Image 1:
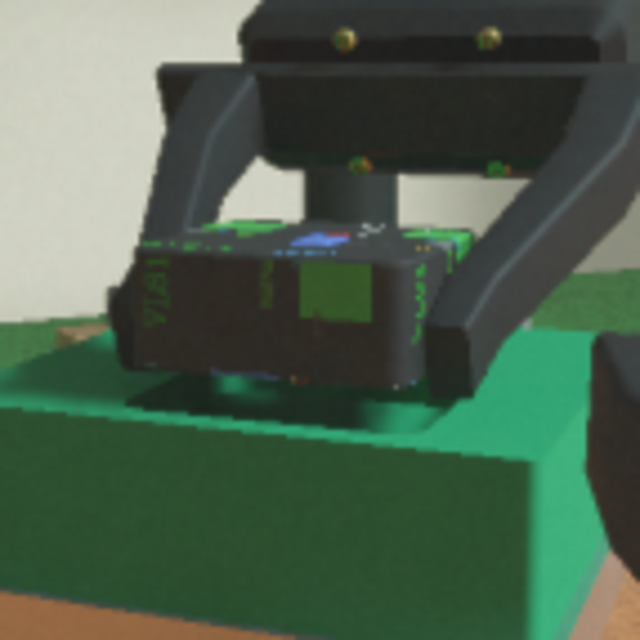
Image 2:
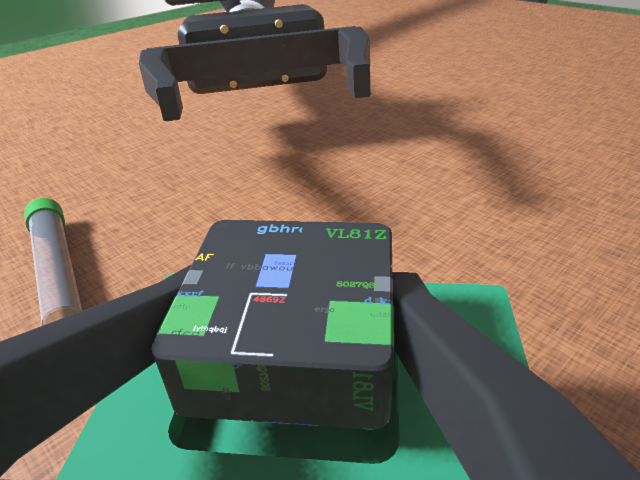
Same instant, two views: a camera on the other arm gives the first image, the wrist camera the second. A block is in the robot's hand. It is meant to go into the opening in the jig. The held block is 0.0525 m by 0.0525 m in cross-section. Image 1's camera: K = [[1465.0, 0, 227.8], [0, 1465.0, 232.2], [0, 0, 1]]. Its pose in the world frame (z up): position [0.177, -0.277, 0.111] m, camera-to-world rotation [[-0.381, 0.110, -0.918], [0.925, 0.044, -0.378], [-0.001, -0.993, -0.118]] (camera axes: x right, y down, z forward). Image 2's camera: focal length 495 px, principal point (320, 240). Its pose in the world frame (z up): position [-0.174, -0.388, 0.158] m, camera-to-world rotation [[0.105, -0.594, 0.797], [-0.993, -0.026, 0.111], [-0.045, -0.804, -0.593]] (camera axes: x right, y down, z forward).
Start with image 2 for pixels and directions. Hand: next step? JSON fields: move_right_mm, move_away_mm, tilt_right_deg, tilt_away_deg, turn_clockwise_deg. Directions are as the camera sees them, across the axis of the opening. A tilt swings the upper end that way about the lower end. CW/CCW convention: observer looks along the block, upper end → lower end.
{"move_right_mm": -0.3, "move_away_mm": -1.2, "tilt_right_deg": 0, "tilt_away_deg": 0, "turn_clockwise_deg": 0}
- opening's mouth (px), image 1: (312, 387)
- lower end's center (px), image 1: (310, 352)
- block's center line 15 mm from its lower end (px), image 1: (311, 274)
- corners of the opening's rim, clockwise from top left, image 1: (111, 407), (230, 349), (493, 370), (419, 438)
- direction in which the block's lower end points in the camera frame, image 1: [0.00, 0.99, 0.12]
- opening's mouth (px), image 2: (294, 360)
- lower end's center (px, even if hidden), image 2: (293, 339)
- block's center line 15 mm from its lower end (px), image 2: (288, 299)
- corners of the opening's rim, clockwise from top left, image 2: (222, 288), (395, 295), (400, 466), (160, 447)
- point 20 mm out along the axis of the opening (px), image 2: (288, 309)
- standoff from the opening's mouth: 7.2 mm
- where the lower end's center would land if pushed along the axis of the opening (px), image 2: (295, 357)
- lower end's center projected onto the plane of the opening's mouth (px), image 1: (310, 389)
